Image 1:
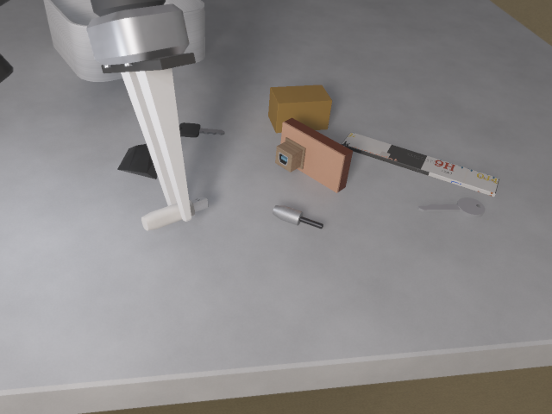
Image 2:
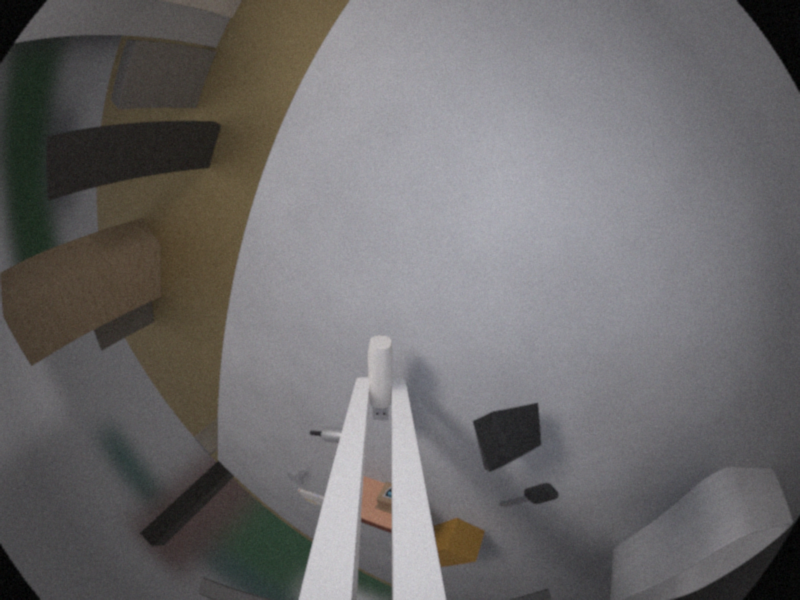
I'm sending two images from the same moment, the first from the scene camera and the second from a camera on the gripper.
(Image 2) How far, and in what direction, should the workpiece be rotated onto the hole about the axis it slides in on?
24 degrees clockwise
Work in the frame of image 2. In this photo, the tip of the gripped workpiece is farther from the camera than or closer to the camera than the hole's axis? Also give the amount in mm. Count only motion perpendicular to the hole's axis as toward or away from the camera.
farther, 0.2 mm
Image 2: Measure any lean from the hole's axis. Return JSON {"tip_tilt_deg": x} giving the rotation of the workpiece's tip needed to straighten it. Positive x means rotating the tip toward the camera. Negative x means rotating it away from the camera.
{"tip_tilt_deg": 7}
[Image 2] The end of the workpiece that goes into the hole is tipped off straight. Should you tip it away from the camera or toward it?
toward
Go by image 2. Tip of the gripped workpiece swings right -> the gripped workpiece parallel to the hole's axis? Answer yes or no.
yes
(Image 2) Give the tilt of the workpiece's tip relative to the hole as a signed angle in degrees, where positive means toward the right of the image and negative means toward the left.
-5°
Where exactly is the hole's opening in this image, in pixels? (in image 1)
(283,159)
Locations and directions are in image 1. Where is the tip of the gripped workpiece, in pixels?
(205,202)
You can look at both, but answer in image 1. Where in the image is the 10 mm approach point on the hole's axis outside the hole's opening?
(274,164)
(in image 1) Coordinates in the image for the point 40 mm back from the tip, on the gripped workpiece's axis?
(155,220)
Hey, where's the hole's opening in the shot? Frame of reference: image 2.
(392,493)
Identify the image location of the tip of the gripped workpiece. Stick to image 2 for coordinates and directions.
(380,415)
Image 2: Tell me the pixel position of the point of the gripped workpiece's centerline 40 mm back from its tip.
(380,357)
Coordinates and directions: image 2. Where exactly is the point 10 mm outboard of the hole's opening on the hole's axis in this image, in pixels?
(391,486)
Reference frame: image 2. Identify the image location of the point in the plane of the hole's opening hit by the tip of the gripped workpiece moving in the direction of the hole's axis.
(393,493)
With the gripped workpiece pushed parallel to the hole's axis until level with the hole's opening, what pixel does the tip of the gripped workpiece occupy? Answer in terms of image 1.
(282,159)
